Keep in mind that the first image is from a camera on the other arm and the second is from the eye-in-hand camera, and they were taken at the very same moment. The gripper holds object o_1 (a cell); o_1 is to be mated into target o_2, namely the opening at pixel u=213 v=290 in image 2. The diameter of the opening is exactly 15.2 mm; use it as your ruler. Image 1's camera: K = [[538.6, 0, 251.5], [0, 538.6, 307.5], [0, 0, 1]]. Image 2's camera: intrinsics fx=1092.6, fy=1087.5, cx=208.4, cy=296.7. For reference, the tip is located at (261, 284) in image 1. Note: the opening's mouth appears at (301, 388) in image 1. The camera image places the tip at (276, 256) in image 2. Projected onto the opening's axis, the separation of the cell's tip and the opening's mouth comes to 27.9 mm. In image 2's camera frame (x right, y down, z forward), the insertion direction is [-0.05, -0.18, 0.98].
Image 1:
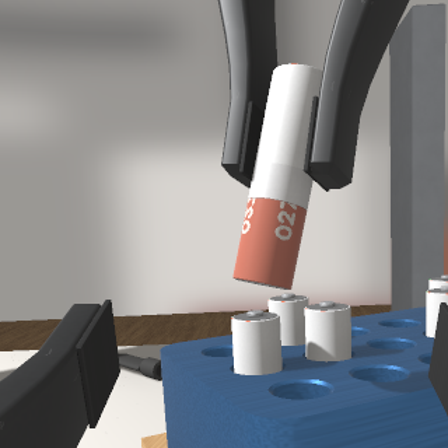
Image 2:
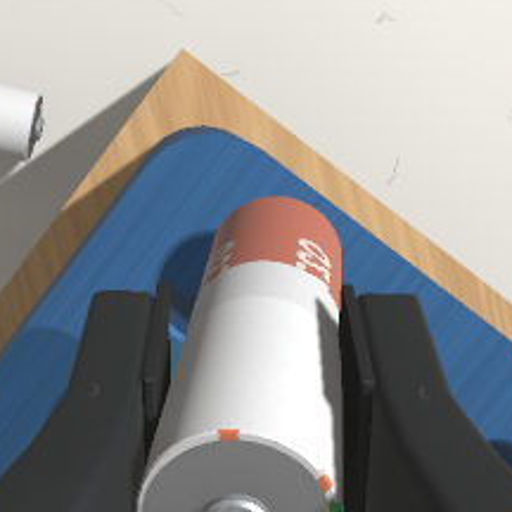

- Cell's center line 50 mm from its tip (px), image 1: (303, 76)
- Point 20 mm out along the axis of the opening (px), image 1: (298, 311)
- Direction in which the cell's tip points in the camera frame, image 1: [-0.19, 0.98, 0.03]
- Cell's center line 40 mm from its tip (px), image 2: (248, 445)
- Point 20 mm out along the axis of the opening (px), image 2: (222, 319)
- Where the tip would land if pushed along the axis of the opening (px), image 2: (254, 226)
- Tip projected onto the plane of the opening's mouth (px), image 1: (267, 397)
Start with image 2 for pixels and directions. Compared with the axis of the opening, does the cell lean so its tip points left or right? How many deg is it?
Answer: Right, 9°
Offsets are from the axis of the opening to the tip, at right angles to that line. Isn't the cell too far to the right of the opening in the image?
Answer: Yes
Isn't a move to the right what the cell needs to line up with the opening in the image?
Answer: No
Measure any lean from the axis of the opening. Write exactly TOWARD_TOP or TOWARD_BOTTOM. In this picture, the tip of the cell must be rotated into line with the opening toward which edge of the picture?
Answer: TOWARD_BOTTOM
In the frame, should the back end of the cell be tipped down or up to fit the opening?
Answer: up
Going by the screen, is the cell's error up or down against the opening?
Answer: The error is up on the screen.
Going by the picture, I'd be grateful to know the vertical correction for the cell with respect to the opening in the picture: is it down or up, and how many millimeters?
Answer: Down, 8.7 mm
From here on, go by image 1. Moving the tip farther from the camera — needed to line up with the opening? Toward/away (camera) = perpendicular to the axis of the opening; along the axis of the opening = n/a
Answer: Yes
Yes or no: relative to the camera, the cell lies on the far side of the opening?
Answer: No
